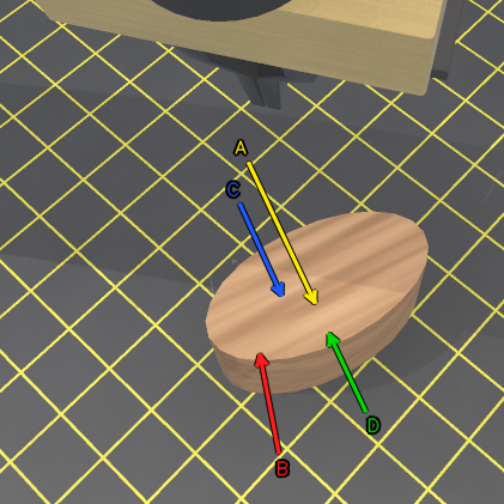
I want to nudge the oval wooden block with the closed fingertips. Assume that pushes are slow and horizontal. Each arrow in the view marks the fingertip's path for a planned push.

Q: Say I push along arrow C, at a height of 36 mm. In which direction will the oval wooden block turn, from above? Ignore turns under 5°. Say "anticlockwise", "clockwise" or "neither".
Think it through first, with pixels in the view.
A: The push goes from (240, 204) to (281, 294).
In the view, it goes mostly down.
The center of mass is at (319, 304). Projected to the push's height, it's at (319, 288).
The push's line passes left of the center of mass.
Pushing down, left of the center of mass, turns it counterclockwise.
Answer: anticlockwise
